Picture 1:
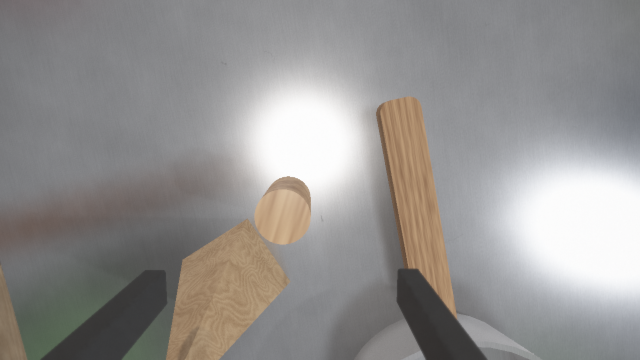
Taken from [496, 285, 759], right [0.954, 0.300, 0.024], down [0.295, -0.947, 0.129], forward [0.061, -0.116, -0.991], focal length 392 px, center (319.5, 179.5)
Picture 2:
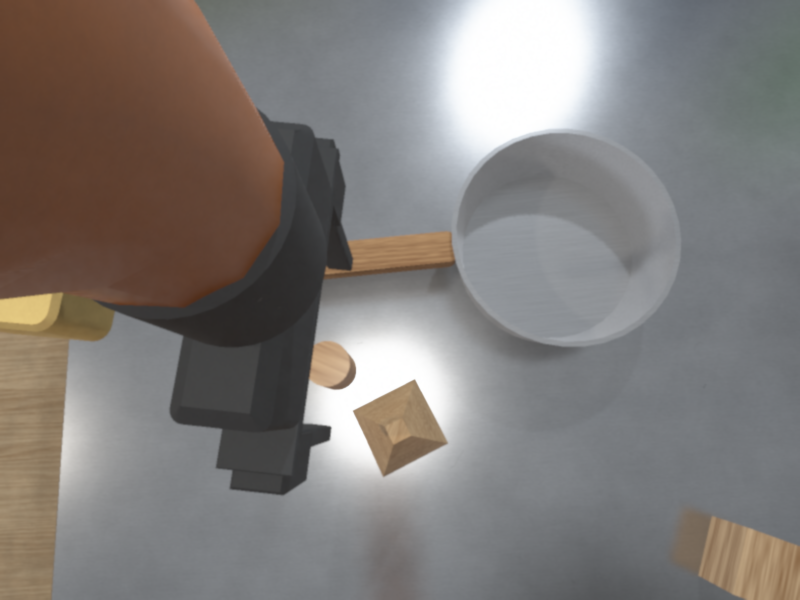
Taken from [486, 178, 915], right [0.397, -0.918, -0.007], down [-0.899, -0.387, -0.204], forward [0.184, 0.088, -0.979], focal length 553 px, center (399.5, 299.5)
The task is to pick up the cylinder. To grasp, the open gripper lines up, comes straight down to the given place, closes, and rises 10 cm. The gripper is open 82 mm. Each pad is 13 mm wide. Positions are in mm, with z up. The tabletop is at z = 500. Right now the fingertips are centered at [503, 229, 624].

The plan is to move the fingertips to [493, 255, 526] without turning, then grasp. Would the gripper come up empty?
Yes
